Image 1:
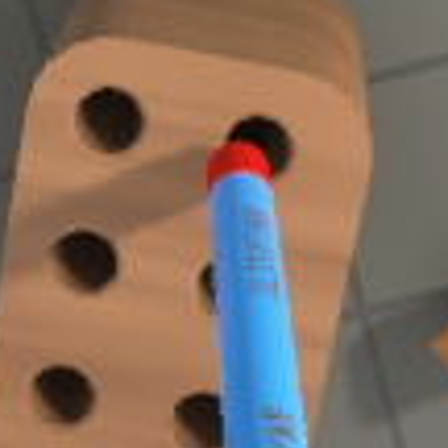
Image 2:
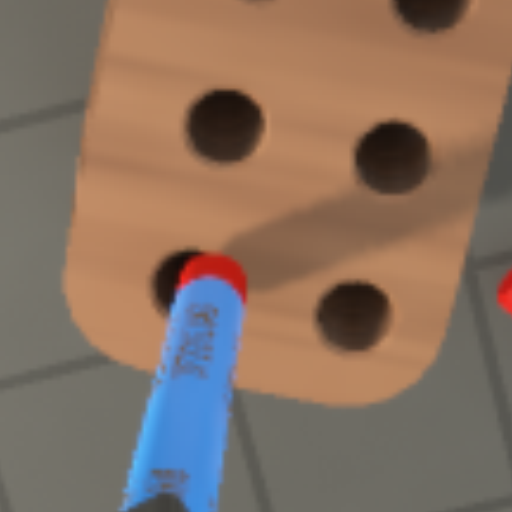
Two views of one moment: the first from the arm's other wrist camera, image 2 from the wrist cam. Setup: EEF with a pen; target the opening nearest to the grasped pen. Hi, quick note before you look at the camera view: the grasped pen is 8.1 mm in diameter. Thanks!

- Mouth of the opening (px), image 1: (256, 150)
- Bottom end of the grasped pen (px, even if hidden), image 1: (237, 168)
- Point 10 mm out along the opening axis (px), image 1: (255, 171)
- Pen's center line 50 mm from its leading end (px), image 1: (253, 322)
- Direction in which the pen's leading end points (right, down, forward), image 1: [-0.05, -0.41, 0.91]
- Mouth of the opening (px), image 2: (192, 287)
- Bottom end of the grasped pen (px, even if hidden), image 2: (213, 284)
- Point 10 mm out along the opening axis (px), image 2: (192, 315)
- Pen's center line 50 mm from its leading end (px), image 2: (188, 411)
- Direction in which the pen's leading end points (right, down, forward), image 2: [0.08, -0.26, 0.96]
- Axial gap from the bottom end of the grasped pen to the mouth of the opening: 3.2 mm
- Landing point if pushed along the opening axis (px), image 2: (213, 275)
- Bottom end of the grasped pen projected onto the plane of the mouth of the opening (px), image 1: (237, 161)

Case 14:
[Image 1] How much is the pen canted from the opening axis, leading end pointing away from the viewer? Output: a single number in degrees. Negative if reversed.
-4

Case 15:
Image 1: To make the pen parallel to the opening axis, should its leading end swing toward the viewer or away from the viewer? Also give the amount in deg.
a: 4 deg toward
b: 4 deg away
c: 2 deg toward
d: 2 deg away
b

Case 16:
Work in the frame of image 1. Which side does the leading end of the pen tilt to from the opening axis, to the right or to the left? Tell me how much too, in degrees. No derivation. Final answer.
Left, 4 deg

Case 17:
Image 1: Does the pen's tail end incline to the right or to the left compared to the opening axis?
Right

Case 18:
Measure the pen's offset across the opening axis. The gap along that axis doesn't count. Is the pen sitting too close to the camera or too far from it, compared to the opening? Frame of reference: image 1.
Too far

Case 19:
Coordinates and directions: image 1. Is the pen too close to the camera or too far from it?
Too far

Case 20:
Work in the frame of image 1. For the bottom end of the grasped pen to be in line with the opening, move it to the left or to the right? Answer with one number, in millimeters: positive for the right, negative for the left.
2.4

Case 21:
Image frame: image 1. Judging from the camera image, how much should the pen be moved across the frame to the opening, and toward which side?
2.4 mm toward the right

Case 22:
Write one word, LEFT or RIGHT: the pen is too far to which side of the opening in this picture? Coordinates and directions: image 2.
RIGHT

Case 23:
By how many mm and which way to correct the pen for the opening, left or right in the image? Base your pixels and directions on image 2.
2.6 mm left

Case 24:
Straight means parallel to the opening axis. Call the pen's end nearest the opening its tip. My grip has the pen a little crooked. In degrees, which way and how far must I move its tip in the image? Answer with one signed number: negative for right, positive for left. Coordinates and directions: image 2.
4°

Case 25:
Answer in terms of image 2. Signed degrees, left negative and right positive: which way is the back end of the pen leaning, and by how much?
-4°
